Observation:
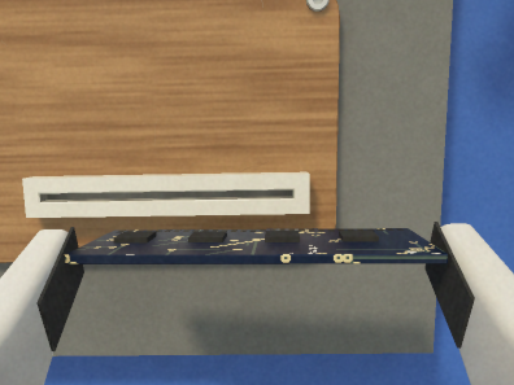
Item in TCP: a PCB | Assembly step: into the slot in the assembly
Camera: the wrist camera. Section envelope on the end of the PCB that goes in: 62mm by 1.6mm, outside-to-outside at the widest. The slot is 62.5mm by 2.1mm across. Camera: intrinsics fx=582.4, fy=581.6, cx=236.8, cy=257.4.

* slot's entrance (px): [165, 196]
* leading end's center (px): [258, 232]
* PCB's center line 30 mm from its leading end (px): [251, 259]
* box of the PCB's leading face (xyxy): [119, 228, 402, 237]
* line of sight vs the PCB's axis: 8.6°
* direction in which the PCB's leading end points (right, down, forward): [0.08, -0.19, 0.98]
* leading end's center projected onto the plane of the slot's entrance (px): [257, 218]
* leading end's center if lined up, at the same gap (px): [152, 206]
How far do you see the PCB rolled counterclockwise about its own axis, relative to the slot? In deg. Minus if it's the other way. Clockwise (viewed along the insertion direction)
0.0
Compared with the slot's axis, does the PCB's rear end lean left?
yes
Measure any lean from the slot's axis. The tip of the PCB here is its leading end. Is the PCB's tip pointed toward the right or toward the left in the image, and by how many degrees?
Toward the right, 3.0°
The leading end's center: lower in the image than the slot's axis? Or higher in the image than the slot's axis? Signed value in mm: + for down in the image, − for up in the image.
+5
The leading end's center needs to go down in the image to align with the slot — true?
no
